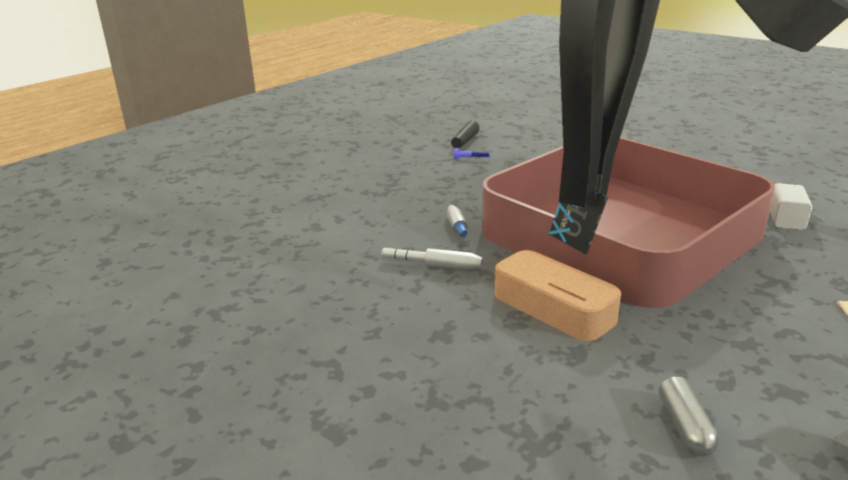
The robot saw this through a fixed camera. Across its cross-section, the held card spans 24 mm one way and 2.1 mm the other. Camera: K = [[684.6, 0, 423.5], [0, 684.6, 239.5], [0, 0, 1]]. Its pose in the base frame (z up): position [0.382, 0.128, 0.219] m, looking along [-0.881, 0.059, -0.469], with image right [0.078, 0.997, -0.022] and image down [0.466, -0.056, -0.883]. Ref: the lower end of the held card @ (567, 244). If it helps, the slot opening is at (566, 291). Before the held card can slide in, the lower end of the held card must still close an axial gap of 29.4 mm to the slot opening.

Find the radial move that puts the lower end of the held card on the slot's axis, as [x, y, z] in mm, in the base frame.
[-0.1, 1.7, 0.0]
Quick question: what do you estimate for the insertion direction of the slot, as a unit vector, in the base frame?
[0.00, 0.00, -1.00]
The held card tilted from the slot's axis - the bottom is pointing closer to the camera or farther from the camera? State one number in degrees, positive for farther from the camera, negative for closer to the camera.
-8.2
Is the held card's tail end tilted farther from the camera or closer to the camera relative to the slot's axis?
Farther
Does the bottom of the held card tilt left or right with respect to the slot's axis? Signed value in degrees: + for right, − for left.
-13.5
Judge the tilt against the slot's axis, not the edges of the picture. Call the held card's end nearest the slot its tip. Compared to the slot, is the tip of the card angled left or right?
Left.
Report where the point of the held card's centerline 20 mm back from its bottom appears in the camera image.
(579, 209)
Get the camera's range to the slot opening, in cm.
37.9 cm
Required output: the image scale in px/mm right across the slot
1.9
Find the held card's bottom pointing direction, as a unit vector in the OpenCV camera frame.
[-0.24, 0.89, 0.38]
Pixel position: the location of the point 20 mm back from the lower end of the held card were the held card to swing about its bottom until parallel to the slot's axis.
(570, 209)
